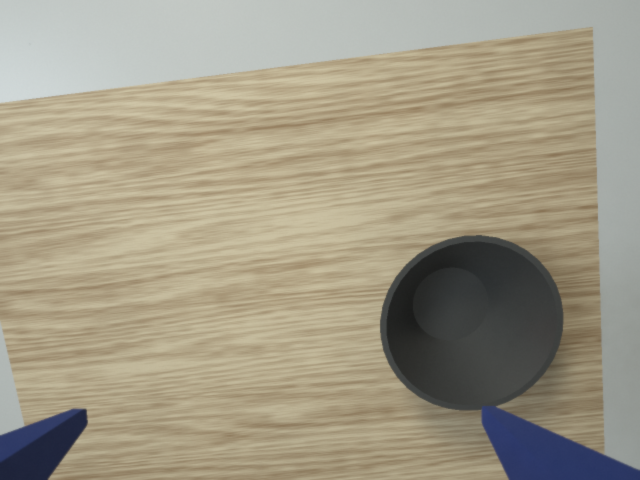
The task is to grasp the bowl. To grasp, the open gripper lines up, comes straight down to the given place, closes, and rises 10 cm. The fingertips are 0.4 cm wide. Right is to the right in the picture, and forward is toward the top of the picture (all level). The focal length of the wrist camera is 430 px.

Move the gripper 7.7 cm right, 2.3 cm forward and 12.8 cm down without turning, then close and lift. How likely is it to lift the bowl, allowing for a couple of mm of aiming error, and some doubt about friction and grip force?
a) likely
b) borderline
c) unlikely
c
